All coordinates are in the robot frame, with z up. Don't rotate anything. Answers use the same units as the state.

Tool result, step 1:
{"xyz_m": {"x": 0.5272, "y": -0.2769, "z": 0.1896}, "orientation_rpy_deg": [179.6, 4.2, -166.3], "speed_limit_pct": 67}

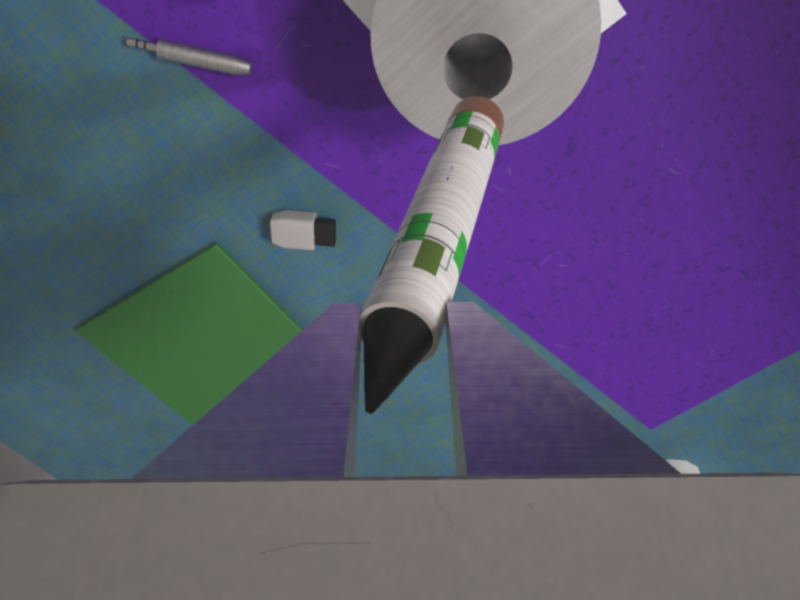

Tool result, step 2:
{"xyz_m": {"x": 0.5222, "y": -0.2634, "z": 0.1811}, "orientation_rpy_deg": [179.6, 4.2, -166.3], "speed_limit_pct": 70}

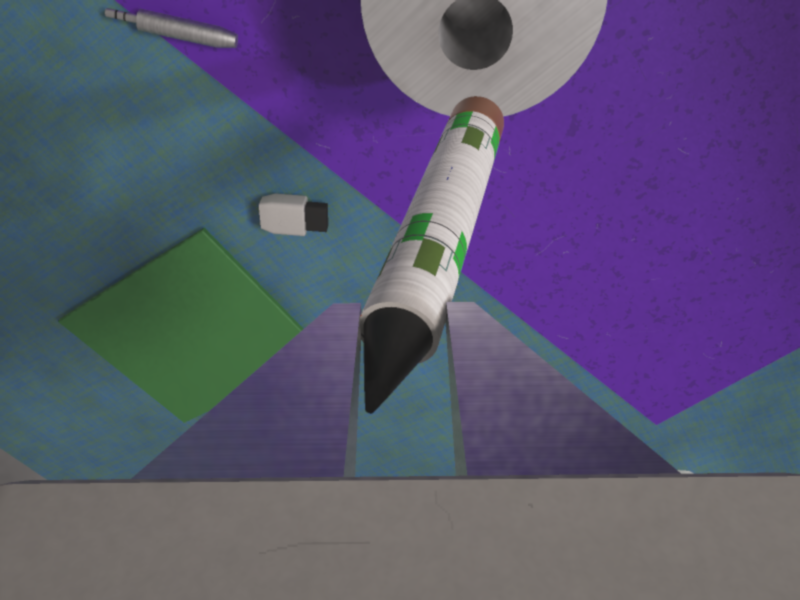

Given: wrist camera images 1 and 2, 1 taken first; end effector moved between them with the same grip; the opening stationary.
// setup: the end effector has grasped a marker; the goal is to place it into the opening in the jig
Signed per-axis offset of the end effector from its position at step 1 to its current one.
{"x": -0.0050, "y": 0.0135, "z": -0.0085}
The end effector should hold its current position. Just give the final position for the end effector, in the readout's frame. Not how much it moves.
{"x": 0.5222, "y": -0.2634, "z": 0.1811}
